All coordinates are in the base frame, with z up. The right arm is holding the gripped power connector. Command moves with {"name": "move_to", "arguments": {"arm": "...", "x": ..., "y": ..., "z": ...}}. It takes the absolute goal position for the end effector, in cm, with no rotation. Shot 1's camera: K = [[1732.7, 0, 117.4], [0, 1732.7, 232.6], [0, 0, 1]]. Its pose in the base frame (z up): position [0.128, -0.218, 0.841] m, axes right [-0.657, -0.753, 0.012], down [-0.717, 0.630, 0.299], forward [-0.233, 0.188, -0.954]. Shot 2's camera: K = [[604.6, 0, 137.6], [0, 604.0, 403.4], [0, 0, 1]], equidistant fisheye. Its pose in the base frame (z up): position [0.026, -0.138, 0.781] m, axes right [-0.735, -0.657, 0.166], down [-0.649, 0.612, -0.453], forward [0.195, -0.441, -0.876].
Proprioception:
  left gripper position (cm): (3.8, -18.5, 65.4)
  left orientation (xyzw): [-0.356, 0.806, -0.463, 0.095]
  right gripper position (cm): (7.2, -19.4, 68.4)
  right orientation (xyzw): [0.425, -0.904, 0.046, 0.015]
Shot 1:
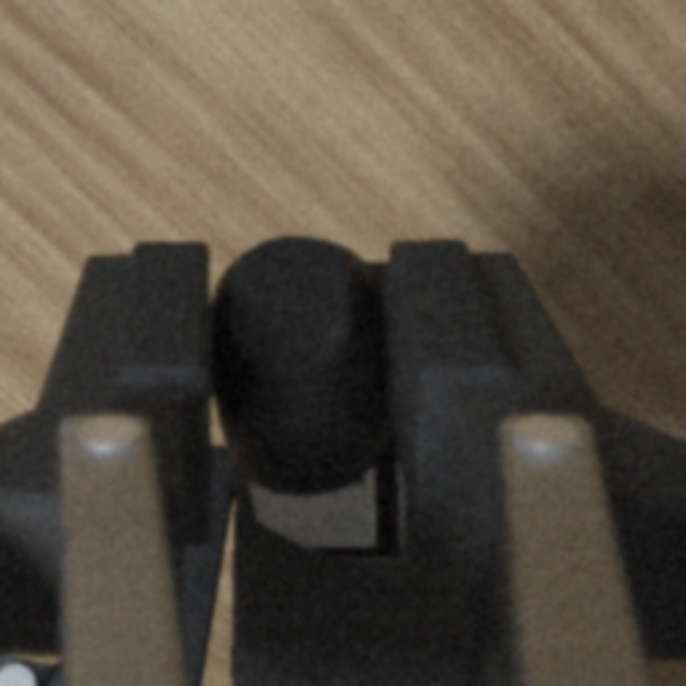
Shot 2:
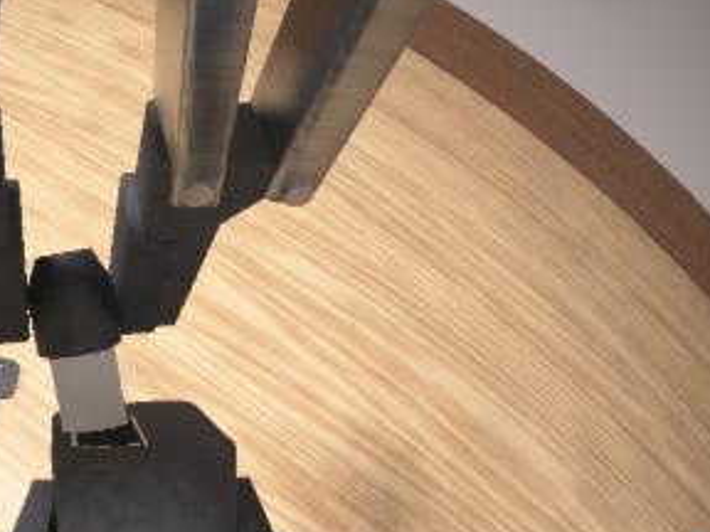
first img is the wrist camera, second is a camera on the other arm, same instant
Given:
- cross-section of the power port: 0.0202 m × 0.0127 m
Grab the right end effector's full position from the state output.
(7.2, -19.4, 68.4)
